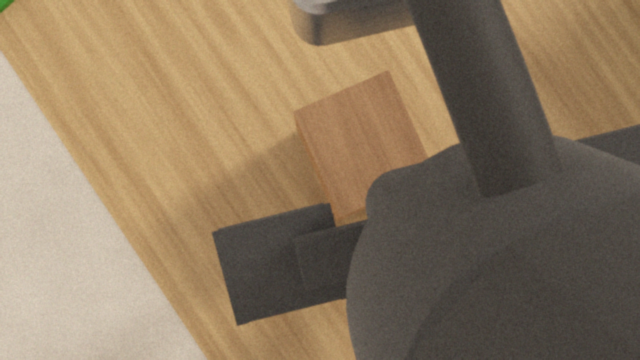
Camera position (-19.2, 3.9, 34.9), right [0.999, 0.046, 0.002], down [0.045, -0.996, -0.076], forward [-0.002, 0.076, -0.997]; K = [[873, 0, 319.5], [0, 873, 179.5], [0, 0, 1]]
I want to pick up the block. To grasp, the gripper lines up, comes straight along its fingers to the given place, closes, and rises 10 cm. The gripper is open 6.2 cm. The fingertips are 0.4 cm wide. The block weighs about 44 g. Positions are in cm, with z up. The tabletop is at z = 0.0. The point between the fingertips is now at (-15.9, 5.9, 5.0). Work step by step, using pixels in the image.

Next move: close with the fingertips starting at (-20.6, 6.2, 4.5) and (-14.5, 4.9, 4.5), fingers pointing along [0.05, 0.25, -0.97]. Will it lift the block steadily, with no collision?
Open fingertips: (283, 178) and (455, 222)
Their height above the table: 4.5 cm
Way in: clear.
The fingers overlap it by 0.6 cm from their tips.
They meet a corner or a slope.
That's too steep for friction to hold.
Answer: No.
